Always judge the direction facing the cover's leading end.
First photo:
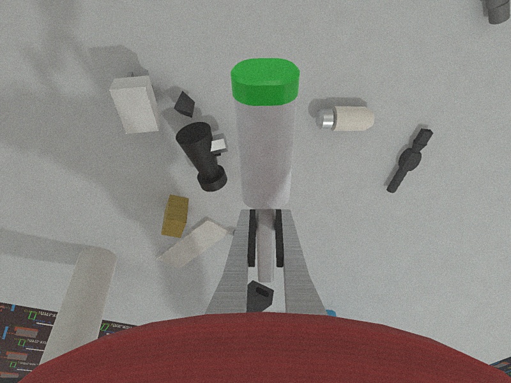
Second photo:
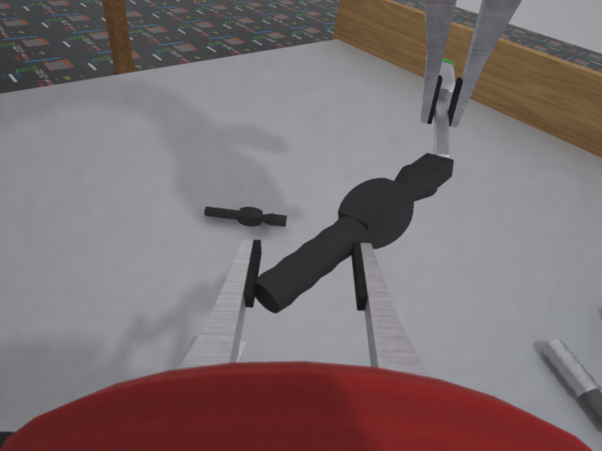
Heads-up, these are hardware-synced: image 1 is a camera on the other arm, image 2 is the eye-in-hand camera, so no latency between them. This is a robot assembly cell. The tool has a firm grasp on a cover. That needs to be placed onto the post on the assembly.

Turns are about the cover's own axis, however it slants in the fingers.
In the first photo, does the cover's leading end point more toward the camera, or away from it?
toward
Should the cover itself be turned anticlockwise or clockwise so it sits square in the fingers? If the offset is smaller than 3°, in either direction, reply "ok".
anticlockwise
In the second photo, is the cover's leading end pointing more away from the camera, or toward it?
away
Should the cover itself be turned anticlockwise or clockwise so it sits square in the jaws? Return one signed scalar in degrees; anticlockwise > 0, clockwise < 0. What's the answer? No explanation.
9
